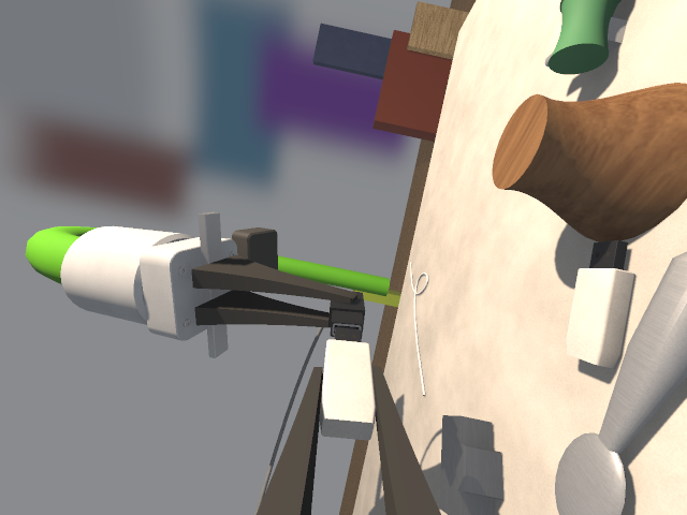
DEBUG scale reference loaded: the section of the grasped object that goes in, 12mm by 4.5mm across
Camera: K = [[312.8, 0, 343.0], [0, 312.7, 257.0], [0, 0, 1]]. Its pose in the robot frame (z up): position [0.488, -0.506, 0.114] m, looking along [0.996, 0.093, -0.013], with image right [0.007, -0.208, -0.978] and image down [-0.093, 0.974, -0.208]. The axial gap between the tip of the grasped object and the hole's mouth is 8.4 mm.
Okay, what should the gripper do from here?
Swing the grasped object's back end 9° toward the camera, pivoting on its tip. Move the grasped object 4 mm away from the camera. Then slide it straight in.
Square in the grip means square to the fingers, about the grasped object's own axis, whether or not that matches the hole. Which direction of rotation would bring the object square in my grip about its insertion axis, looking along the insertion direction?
Counterclockwise
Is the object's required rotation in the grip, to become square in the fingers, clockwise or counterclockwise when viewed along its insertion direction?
Counterclockwise
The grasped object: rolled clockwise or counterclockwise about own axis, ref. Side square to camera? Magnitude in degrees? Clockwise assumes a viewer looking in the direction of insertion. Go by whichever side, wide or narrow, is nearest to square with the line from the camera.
clockwise, 7°
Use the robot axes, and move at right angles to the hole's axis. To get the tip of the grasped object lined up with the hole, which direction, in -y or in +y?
+y
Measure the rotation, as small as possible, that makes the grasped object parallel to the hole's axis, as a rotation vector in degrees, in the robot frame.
[0, 2, 9]
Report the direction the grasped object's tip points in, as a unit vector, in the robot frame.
[0.95, -0.32, 0.06]
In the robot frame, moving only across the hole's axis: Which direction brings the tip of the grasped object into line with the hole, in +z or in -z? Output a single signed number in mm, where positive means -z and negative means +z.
0
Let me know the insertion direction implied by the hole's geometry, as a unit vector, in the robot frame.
[0.99, -0.16, 0.03]
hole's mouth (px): [346, 330]
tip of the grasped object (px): [347, 332]
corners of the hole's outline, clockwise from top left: [334, 325], [359, 327], [358, 335], [333, 333]
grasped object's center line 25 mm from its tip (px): [347, 371]
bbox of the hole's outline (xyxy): [333, 325, 359, 335]
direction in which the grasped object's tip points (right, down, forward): [0.01, -0.41, 0.91]
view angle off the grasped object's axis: 38°
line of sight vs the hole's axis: 28°
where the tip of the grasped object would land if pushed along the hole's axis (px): [347, 323]
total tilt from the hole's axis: 9°
